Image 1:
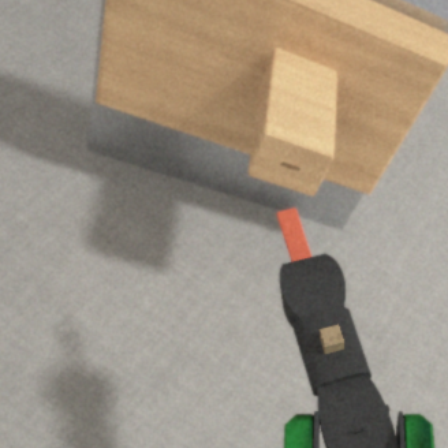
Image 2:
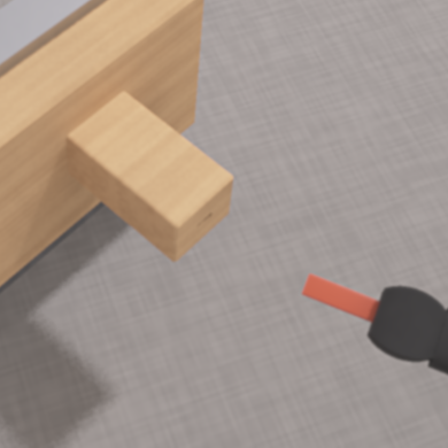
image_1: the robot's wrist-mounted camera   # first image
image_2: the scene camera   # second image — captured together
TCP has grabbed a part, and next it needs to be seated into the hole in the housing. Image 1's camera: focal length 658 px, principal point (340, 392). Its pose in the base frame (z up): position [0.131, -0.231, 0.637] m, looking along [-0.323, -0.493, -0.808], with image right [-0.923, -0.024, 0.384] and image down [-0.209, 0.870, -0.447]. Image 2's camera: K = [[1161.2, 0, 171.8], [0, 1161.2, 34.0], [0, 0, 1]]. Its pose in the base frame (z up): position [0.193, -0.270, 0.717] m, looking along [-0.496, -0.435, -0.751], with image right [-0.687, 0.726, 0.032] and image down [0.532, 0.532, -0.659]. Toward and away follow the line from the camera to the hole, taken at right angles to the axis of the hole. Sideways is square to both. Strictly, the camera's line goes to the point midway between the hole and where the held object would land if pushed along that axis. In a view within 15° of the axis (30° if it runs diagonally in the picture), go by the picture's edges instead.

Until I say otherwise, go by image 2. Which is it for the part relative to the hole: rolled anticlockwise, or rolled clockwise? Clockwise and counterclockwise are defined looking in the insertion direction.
anticlockwise

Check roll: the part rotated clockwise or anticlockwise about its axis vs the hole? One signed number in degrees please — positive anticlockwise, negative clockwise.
23

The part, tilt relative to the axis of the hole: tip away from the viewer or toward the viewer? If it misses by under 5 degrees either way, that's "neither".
toward

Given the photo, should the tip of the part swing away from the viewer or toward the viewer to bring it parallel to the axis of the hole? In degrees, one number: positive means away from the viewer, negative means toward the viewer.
11

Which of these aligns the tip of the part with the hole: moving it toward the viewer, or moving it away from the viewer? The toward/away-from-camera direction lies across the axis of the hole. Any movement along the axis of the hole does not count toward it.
away

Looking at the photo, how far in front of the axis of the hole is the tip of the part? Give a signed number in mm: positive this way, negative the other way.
10.7

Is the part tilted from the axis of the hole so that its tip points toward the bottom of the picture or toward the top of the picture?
down

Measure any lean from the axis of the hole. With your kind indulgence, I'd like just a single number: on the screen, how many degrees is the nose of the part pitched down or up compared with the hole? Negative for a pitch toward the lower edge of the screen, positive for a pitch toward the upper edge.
-17°

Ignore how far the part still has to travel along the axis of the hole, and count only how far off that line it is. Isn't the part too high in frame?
Yes
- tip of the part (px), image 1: (286, 211)
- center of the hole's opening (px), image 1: (290, 166)
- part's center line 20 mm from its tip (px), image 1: (319, 313)
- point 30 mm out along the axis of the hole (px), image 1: (279, 284)
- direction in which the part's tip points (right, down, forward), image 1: [-0.29, -0.90, 0.32]
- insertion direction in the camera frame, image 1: [0.02, -0.87, 0.49]
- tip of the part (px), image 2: (305, 283)
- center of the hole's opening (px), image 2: (204, 220)
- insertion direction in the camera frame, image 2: [-0.73, -0.53, 0.44]
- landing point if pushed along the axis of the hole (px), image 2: (196, 196)
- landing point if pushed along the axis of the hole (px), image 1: (294, 120)

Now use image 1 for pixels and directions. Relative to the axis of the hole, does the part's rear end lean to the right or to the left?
right

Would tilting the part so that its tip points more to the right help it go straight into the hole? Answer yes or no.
yes
